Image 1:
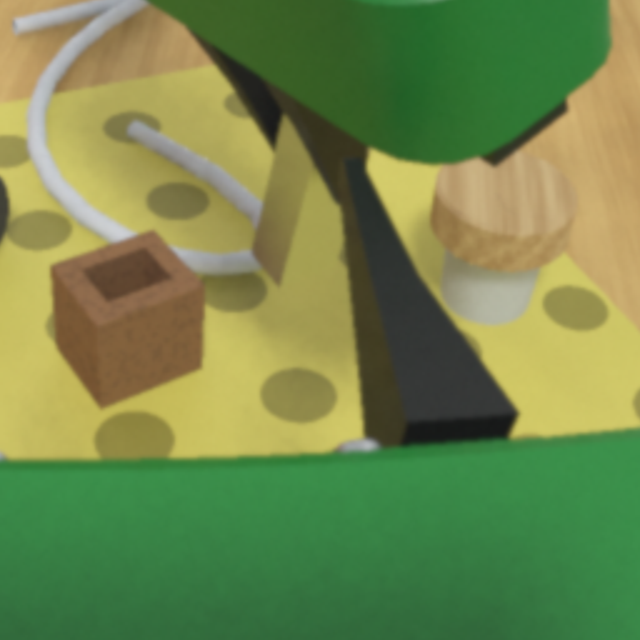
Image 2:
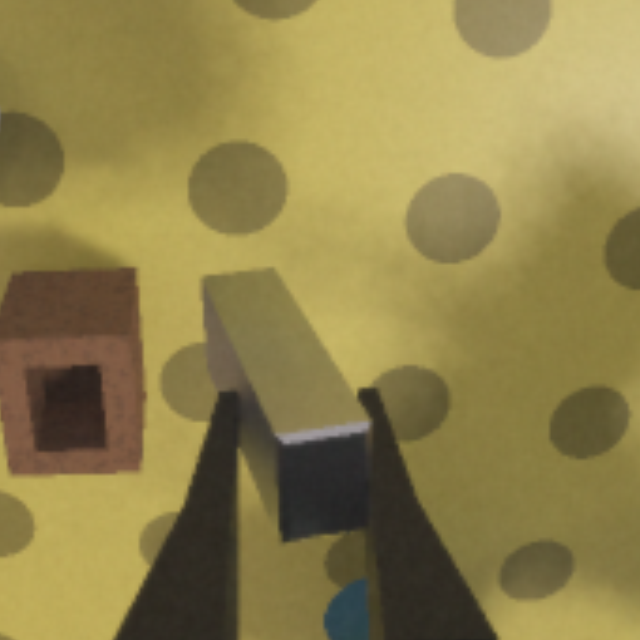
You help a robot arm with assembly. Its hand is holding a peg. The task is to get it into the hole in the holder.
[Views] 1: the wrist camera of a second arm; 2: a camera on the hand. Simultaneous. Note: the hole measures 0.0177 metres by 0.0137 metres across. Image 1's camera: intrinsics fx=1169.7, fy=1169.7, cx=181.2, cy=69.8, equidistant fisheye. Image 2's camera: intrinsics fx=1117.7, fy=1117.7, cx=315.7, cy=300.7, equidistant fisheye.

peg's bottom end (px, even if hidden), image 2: (238, 315)
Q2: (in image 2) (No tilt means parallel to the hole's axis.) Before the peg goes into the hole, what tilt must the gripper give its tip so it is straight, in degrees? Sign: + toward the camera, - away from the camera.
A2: +3°
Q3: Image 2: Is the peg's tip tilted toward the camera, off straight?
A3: No.
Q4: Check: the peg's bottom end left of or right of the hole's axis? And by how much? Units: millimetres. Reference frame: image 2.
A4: right, 27.7 mm
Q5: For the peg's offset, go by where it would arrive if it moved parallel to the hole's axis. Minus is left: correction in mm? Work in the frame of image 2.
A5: -27.7 mm
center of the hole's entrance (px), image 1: (126, 273)
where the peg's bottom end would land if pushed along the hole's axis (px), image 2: (235, 273)
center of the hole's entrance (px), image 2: (66, 409)
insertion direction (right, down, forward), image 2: [-0.10, -0.44, 0.89]
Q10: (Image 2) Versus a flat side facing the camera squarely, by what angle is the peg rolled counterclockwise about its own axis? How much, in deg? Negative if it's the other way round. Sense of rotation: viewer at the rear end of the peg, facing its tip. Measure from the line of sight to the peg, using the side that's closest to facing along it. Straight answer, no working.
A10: -22
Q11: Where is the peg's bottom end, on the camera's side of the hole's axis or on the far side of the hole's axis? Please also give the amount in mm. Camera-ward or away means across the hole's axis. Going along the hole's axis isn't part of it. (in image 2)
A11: camera's side, 29.2 mm
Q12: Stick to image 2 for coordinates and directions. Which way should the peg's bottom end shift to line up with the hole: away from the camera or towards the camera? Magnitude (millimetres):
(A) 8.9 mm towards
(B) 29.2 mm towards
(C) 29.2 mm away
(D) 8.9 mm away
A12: C
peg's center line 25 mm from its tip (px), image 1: (314, 181)
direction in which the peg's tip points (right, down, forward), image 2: [-0.27, -0.40, 0.88]
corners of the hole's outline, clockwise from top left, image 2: (23, 367), (99, 365), (108, 449), (35, 451)
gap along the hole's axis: 15.7 mm
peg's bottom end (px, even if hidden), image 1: (292, 261)
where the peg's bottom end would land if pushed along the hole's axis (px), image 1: (287, 313)
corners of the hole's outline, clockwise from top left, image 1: (80, 269), (144, 246), (172, 278), (107, 302)
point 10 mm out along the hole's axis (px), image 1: (125, 241)
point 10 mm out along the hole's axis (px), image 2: (61, 439)
